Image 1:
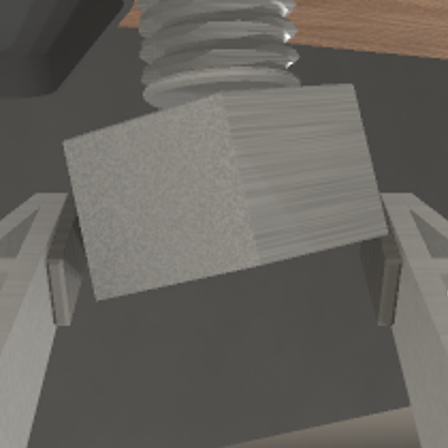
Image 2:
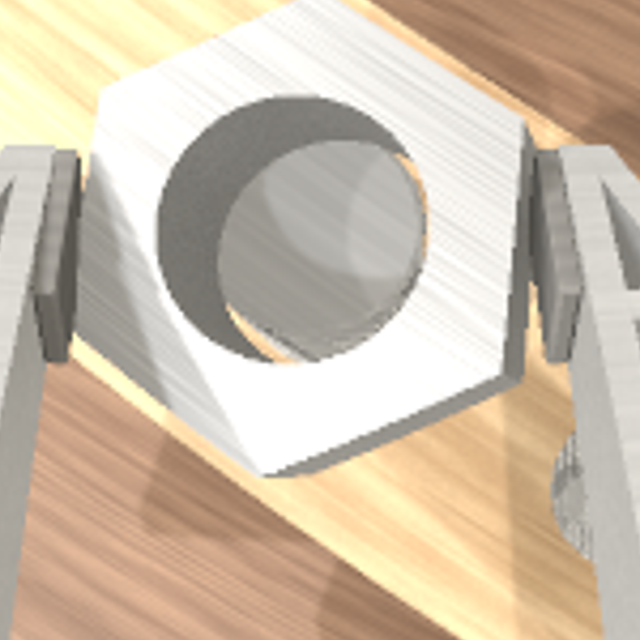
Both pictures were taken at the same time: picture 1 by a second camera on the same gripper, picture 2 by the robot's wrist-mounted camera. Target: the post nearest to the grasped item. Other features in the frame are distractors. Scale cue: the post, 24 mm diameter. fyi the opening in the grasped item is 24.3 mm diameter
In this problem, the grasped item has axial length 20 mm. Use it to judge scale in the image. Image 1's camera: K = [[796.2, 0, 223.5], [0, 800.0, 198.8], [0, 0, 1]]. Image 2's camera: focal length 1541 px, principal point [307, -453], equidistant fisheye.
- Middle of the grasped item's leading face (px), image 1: [203, 127]
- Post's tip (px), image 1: [221, 97]
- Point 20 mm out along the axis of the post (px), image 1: [231, 233]
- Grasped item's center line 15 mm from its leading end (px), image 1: [226, 230]
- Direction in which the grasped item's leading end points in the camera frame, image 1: [-0.22, -0.97, 0.07]
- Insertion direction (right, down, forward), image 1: [-0.07, -1.00, 0.07]
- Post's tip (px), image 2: [310, 225]
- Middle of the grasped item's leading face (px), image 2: [337, 257]
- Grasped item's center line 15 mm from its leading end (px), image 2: [303, 236]
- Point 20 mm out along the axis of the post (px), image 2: [295, 191]
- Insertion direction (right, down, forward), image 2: [0.07, 0.56, 0.82]
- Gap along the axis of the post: 4.9 mm
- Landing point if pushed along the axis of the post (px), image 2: [339, 264]
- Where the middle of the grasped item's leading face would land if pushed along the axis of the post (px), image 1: [200, 93]
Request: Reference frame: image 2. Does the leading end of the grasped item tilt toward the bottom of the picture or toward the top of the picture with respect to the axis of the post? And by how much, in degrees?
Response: 0°
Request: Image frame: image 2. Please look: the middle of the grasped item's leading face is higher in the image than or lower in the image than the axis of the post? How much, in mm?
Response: 4.1 mm lower
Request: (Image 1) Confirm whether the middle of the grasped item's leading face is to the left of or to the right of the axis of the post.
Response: Left
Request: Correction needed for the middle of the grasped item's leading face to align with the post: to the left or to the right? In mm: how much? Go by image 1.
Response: 3.0 mm right
